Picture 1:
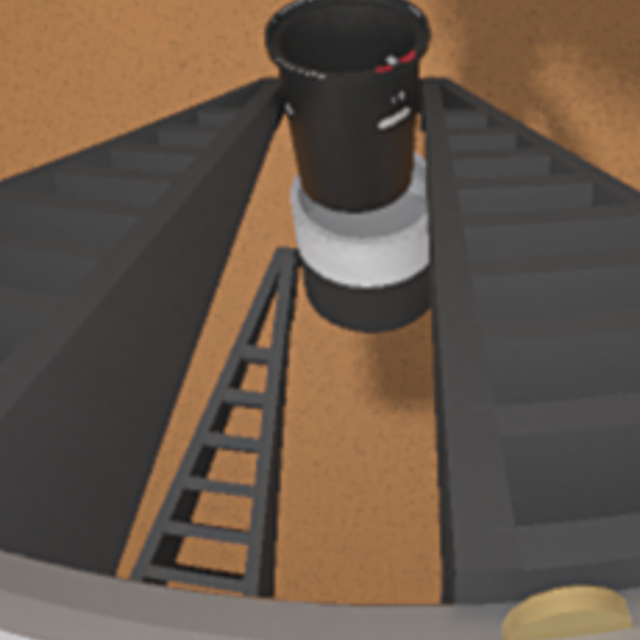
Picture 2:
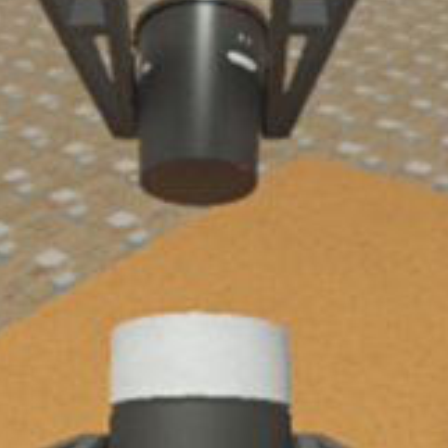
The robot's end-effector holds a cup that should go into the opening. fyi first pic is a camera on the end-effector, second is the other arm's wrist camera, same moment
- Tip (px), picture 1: (356, 174)
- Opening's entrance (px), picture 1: (366, 190)
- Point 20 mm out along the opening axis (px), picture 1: (362, 124)
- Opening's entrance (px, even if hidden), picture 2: (200, 336)
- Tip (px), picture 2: (198, 184)
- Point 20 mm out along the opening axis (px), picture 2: (201, 242)
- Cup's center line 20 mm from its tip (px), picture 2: (200, 90)
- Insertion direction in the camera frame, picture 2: [0.02, 0.92, -0.39]
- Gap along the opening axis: 2.38 cm
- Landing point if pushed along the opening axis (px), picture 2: (196, 309)
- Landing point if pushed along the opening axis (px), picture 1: (362, 254)

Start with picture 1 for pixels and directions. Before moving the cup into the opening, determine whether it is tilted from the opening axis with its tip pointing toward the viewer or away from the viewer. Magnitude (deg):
0°

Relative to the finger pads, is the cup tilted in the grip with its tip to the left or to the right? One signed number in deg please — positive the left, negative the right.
0

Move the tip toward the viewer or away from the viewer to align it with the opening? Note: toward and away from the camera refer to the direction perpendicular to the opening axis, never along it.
Away

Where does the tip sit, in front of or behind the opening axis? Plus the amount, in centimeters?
2.05 cm in front
